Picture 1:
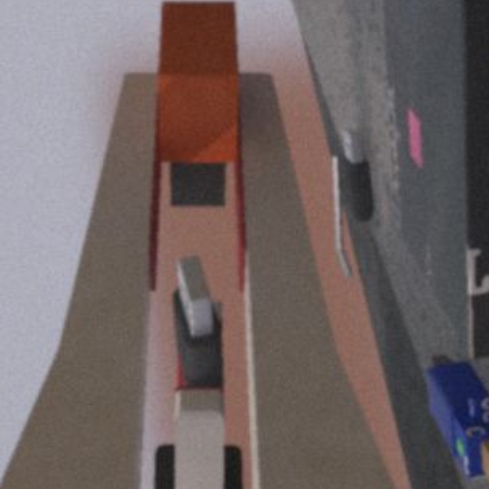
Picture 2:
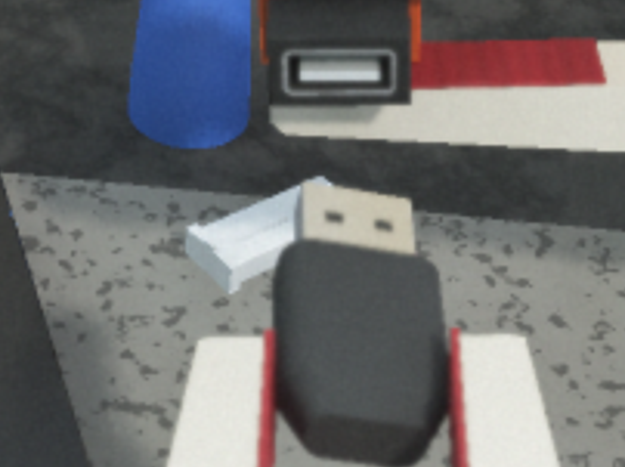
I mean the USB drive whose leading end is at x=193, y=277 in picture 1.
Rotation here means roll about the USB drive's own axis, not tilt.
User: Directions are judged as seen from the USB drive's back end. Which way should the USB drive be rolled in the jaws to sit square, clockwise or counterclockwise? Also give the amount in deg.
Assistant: counterclockwise, 14 degrees
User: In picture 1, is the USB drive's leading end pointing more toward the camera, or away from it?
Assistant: toward
